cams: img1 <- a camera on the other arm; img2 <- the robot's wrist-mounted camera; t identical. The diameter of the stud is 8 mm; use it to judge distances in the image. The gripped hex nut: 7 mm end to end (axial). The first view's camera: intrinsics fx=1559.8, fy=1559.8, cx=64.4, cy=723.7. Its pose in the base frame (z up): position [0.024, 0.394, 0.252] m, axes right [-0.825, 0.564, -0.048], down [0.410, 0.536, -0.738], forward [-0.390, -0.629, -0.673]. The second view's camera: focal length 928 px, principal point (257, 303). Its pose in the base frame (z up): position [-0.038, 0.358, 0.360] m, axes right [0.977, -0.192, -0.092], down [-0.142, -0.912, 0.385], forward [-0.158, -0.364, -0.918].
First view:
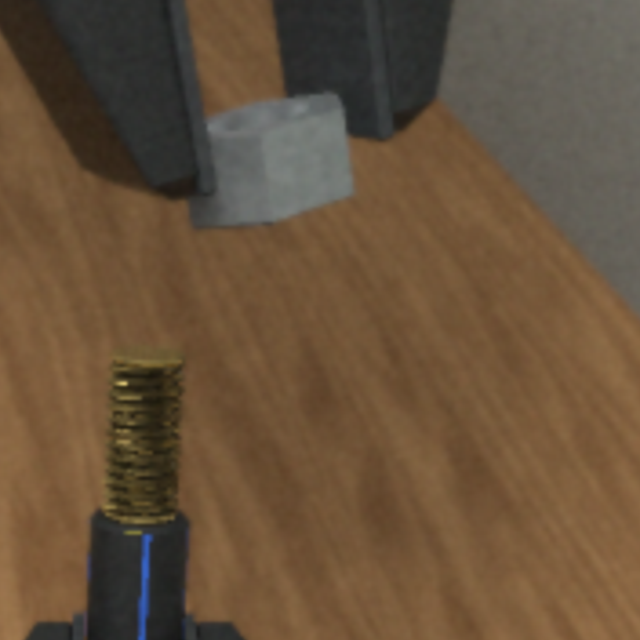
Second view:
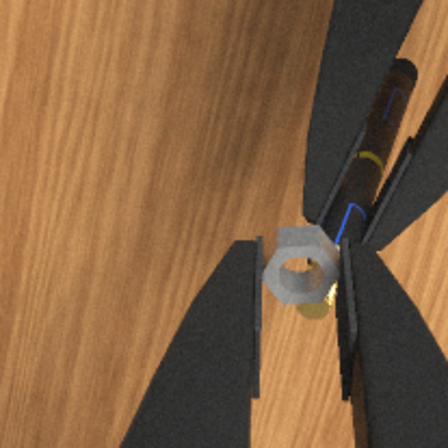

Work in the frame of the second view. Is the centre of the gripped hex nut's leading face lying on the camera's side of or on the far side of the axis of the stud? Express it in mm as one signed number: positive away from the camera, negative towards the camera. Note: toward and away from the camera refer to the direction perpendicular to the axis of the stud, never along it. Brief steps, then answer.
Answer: The second view: leading end at (300, 253), stud at (311, 306)
The first view: leading end at (271, 204), stud at (147, 352)
Let g be the gap along the axis, d the offset away from the second view's camera, and s the offset to the right in the second view
s ≈ -6.1 mm
In the second view it looks -8.3 mm out along the axis: 0.64 g + 0.77 d + 0.02 s = -8.3
In the first view it looks 11.9 mm out along the axis: 0.98 g + 0.19 d - 0.03 s = 11.9
Solving: g = 16.7 mm, d = -24.5 mm
Answer: -24.5
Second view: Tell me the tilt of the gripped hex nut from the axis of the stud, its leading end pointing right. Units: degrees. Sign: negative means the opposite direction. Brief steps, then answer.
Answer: Leading end at (300, 253)
10 mm back along its center line: (301, 286)
If it were straight, that would be at (286, 285)
The difference has a component of 14.0 px right
At about 5.63 px/mm, that's 14.0 / 5.63 = 2.5 mm
Its back end leans asin(2.5 / 10) = 14° that way, so its leading end points left
Answer: -14
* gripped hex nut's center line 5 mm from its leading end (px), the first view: (261, 140)
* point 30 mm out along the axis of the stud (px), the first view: (162, 20)
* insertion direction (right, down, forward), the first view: [-0.02, 0.91, 0.41]
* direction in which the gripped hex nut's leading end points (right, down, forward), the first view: [0.22, 0.85, 0.48]
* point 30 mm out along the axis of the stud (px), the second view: (276, 399)
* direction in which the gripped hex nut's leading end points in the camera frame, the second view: [0.02, -0.62, 0.78]
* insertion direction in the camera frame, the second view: [0.27, -0.60, 0.75]
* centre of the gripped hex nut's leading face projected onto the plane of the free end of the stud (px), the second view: (319, 207)
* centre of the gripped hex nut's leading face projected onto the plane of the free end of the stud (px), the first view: (255, 410)
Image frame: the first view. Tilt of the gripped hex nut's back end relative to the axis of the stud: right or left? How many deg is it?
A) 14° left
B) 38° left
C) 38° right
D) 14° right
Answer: A
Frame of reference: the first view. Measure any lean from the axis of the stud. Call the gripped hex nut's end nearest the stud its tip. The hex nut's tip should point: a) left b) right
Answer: a
